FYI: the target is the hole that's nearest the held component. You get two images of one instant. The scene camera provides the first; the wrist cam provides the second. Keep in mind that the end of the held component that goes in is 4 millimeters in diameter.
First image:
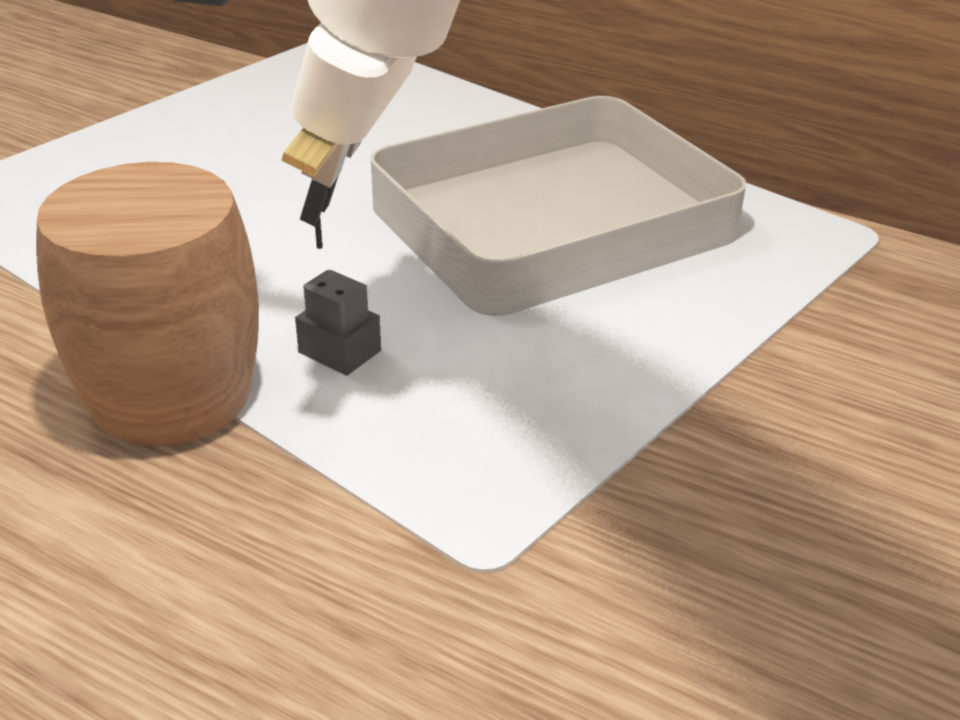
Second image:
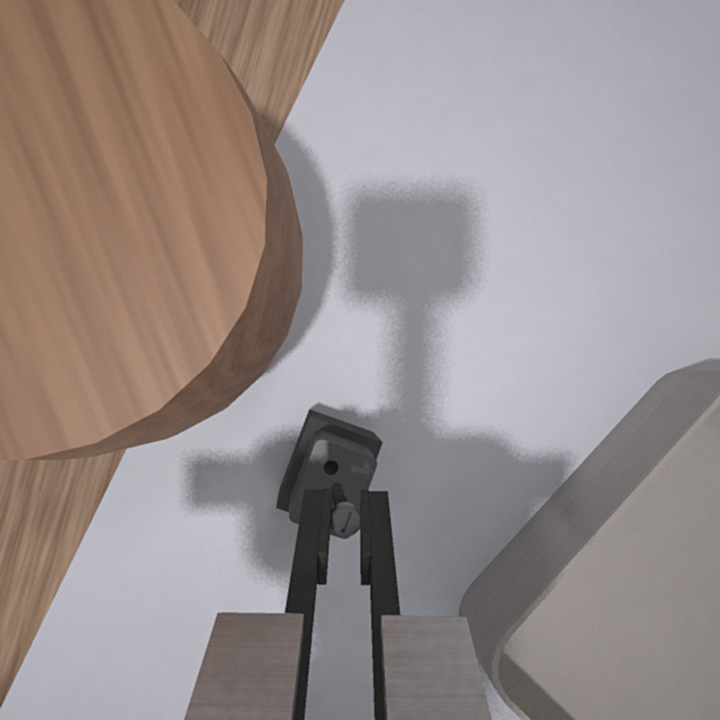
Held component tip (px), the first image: (319, 247)
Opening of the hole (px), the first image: (321, 284)
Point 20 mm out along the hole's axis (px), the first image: (319, 254)
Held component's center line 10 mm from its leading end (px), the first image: (318, 232)
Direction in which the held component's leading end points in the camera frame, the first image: [-0.01, 0.81, 0.59]
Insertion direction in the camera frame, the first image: [-0.01, 0.80, 0.60]
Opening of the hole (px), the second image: (331, 467)
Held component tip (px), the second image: (336, 488)
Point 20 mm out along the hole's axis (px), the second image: (335, 482)
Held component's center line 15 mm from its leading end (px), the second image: (340, 503)
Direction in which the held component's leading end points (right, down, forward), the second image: [-0.13, -0.01, 0.99]
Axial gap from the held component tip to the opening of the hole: 24.7 mm
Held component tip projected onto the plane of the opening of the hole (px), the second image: (331, 469)
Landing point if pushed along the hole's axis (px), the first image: (322, 284)
